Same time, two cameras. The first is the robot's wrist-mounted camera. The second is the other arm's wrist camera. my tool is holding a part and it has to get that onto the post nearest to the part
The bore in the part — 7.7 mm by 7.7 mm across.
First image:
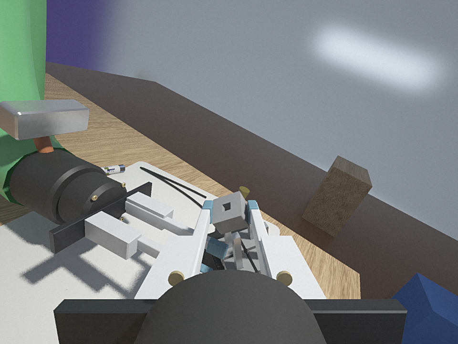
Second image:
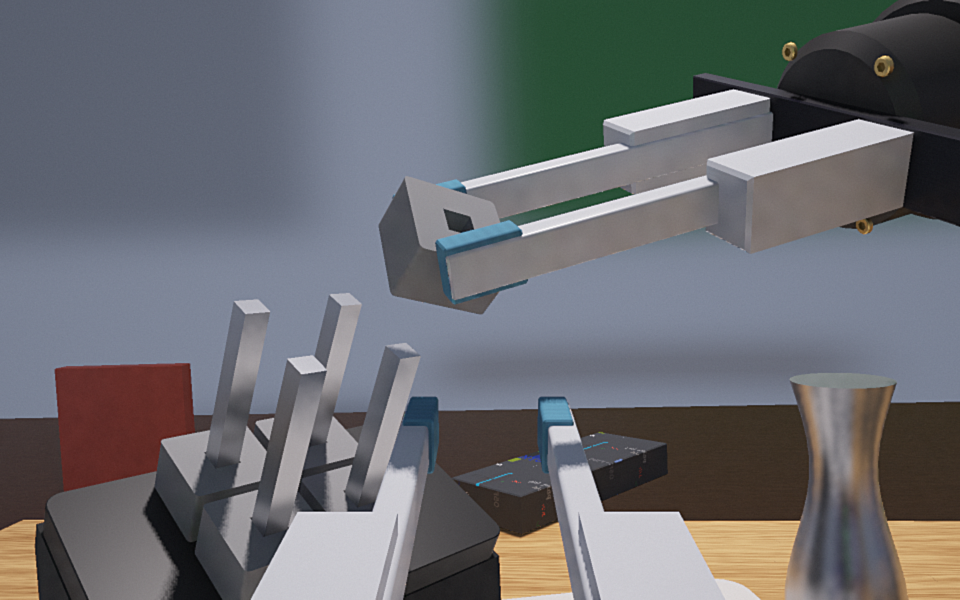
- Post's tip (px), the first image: (235, 235)
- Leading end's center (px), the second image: (430, 269)
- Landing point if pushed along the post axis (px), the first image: (236, 236)
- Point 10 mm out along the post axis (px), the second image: (412, 317)
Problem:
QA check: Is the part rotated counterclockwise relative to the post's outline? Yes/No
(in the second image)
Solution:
No
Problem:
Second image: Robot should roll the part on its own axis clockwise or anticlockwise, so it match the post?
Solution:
anticlockwise
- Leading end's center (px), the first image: (234, 218)
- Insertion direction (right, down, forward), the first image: [0.08, 0.81, 0.58]
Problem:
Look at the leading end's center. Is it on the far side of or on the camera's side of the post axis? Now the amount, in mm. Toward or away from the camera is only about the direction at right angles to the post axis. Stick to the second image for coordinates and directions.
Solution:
Far side, 1 mm
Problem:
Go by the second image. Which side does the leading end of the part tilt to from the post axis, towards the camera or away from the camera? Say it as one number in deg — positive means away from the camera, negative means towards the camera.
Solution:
16
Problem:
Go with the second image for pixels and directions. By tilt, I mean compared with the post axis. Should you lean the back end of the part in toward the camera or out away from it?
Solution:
away
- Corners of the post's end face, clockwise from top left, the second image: (385, 345), (405, 342), (420, 355), (400, 359)
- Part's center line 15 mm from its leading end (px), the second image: (457, 227)
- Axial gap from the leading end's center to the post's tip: 24 mm
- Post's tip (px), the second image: (403, 350)
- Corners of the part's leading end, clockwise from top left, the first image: (220, 210), (246, 202), (249, 226), (220, 234)
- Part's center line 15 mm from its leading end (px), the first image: (227, 207)
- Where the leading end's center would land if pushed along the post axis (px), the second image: (406, 350)
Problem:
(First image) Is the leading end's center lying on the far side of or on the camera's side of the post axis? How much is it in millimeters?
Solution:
Camera's side, 1 mm
